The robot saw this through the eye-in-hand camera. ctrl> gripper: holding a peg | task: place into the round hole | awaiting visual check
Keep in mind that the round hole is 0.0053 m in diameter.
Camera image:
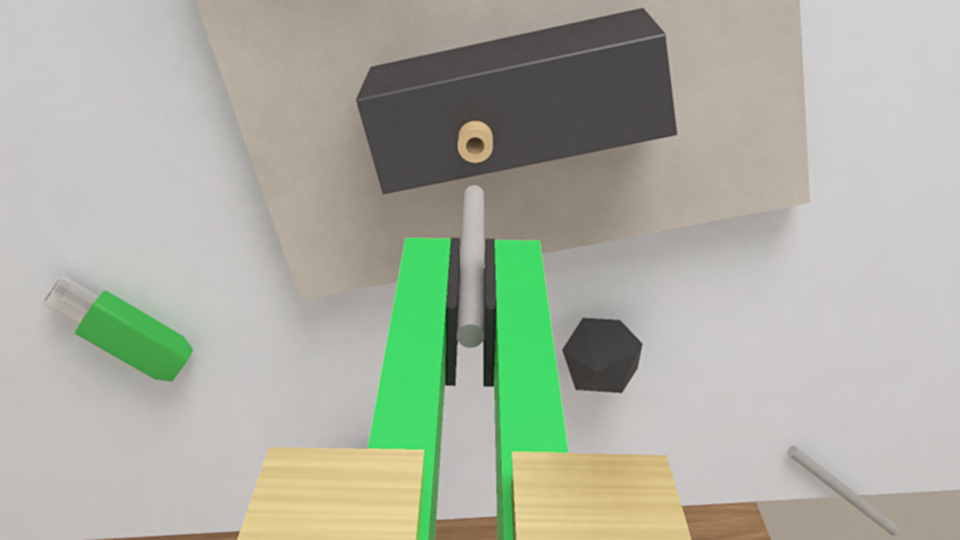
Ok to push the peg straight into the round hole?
Yes. It's lined up and straight, so guide it straight in.

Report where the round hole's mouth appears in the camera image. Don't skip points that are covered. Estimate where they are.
(475, 146)

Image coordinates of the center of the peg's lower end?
(474, 194)

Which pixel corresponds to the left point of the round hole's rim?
(465, 145)

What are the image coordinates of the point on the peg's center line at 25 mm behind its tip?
(472, 236)

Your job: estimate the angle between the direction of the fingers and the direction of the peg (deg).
0.6

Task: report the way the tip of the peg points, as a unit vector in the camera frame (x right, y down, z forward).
[0.00, -0.45, 0.89]

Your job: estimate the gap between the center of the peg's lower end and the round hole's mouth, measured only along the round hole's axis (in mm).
36.5

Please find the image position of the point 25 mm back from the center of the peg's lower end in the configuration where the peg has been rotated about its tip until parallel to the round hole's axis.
(473, 237)

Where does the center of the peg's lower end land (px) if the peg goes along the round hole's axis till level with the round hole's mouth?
(475, 146)

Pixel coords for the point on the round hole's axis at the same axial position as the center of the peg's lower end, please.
(474, 194)

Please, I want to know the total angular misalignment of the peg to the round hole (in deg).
0.3
